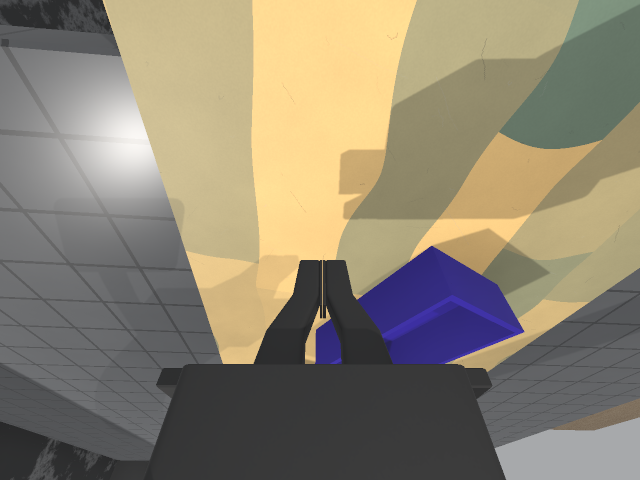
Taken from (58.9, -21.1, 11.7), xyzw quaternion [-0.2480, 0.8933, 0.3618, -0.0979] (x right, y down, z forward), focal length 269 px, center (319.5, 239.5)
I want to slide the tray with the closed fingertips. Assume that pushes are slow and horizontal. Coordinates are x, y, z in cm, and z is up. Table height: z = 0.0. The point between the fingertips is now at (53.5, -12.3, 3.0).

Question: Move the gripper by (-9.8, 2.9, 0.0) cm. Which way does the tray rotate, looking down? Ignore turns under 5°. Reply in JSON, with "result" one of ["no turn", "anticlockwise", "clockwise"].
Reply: {"result": "clockwise"}

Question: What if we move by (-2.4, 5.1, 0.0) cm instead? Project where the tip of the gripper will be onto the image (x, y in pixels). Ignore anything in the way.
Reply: (312, 324)

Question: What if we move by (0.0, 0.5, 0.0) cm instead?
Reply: (317, 273)

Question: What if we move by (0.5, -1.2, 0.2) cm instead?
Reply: (327, 252)

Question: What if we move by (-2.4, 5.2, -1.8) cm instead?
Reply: (313, 300)

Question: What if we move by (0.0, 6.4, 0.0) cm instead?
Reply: (270, 322)
